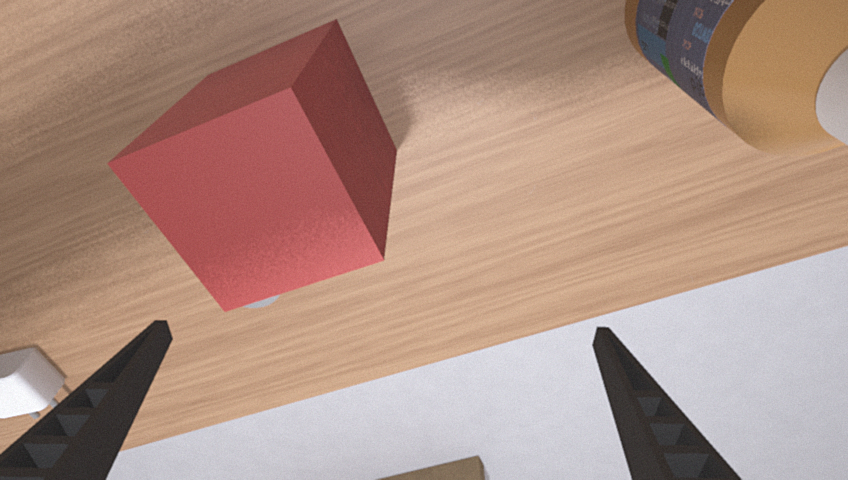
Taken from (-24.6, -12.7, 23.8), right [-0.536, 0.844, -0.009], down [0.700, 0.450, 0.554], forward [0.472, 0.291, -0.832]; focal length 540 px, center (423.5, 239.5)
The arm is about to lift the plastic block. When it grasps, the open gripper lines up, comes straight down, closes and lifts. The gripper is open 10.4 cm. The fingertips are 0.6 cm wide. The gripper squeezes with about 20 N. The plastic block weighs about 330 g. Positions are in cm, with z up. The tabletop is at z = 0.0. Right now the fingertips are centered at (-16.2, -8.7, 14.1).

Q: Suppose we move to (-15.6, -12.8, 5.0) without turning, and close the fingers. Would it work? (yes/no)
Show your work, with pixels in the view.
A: Open fingertips: (155, 124) and (437, 128)
Their height above the table: 5.0 cm
Way in: clear.
The fingers overlap it by 4.0 cm from their tips.
Width at the pads: 6.9 cm
Once gripped, the pads press on it about 10° from head-on.
Weight: about 330 g
Center of mass: (284, 155), 1.5 cm horizontally from the middle of where it's gripped
The pads can hold that.
Answer: yes

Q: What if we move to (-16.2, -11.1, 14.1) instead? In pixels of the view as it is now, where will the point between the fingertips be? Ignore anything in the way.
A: (292, 291)

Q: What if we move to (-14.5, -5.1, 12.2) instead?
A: (460, 371)

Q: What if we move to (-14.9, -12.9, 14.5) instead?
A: (193, 306)

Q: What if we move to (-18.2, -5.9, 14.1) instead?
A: (524, 329)

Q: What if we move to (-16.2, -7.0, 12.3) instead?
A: (440, 312)

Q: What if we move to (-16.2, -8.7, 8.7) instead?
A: (394, 218)

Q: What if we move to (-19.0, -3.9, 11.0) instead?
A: (579, 266)

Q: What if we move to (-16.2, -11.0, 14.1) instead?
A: (298, 293)
